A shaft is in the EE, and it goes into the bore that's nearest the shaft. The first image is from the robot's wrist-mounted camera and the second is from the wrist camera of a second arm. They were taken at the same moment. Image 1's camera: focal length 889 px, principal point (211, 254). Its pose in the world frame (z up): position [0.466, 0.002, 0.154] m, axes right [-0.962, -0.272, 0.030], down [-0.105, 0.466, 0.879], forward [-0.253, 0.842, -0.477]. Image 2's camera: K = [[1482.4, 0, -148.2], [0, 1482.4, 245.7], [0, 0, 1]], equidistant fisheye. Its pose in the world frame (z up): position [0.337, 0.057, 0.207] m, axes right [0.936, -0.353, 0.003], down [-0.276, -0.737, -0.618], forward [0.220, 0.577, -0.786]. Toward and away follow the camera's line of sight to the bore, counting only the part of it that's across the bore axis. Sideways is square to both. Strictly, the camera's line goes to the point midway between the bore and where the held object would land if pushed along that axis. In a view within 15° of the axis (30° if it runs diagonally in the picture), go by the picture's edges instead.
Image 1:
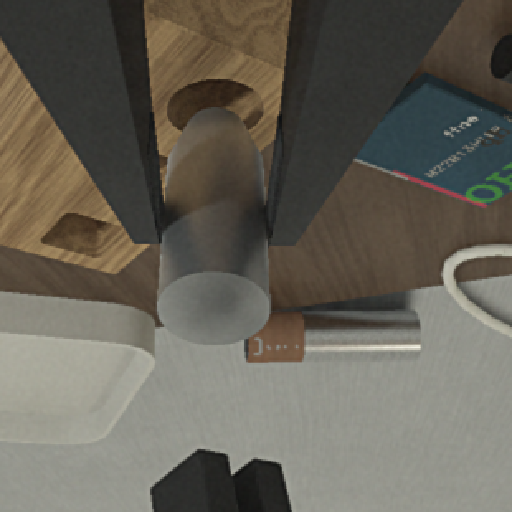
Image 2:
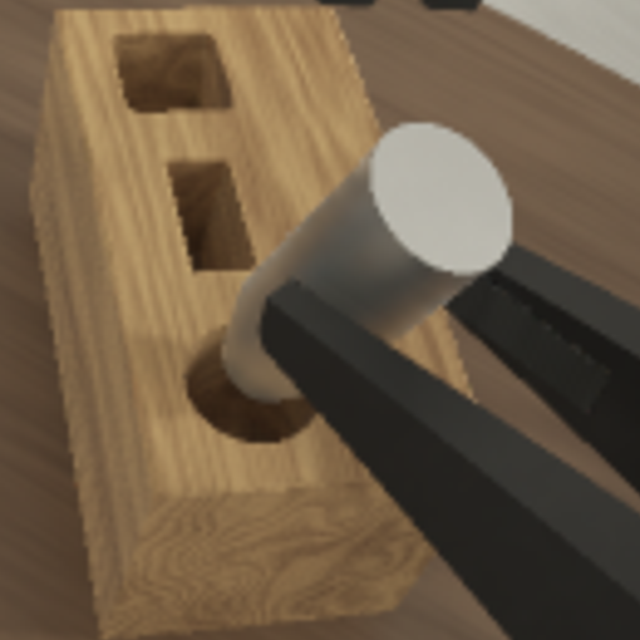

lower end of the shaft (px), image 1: (215, 132)
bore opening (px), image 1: (215, 110)
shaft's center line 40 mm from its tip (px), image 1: (213, 284)
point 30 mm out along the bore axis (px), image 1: (220, 243)
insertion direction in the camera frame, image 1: [-0.03, -0.88, 0.48]
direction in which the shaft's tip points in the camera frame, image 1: [0.01, -0.72, 0.70]
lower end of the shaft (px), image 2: (262, 359)
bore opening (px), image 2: (253, 381)
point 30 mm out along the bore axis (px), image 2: (308, 241)
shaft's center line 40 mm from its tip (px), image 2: (418, 219)
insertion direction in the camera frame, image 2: [0.00, 0.62, 0.79]
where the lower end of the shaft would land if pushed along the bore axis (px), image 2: (253, 381)
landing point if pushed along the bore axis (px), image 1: (214, 110)

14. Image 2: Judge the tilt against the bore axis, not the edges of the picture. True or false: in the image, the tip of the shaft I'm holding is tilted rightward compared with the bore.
False

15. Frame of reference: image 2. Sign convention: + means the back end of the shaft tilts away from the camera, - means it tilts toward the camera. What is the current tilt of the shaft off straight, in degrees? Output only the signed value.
-5

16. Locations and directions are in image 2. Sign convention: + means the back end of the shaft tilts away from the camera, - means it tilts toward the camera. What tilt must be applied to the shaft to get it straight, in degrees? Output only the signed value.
+5

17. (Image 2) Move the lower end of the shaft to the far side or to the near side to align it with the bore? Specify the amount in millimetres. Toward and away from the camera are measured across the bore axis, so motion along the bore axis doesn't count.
near side, 0.1 mm

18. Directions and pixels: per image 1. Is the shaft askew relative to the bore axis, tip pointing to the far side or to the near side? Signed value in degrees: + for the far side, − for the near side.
16

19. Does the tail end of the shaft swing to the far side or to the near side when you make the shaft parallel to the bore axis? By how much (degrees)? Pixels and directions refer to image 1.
far side, 16°
